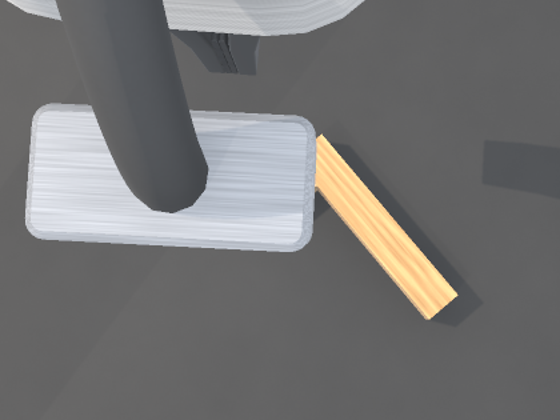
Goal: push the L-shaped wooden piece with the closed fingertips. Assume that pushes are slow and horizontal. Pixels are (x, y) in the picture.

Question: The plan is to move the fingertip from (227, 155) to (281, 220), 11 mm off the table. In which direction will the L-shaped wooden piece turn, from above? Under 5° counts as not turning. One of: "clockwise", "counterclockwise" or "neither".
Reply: counterclockwise
